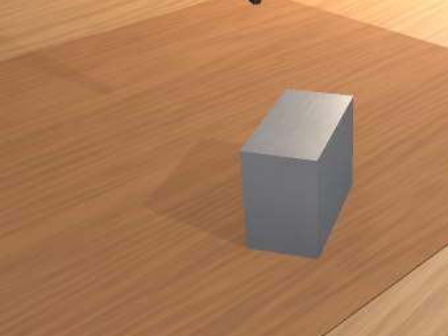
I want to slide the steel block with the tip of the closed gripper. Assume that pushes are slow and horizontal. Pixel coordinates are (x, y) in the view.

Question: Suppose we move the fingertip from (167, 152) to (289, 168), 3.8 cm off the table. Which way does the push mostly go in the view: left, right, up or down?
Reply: right

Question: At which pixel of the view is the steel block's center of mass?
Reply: (301, 169)

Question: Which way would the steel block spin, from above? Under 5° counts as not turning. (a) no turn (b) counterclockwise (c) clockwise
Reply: b
